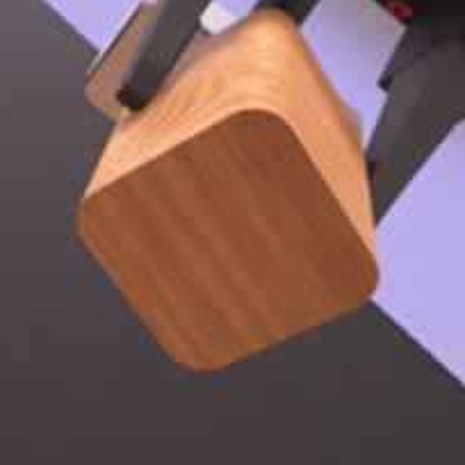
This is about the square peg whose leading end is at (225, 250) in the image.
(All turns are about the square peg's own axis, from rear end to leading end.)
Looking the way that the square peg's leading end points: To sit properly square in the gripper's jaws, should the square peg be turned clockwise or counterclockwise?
Clockwise
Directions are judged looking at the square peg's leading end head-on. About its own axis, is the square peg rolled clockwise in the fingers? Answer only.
Yes
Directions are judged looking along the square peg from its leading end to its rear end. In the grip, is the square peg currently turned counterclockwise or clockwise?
Clockwise
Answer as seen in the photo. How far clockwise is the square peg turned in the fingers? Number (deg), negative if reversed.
+19
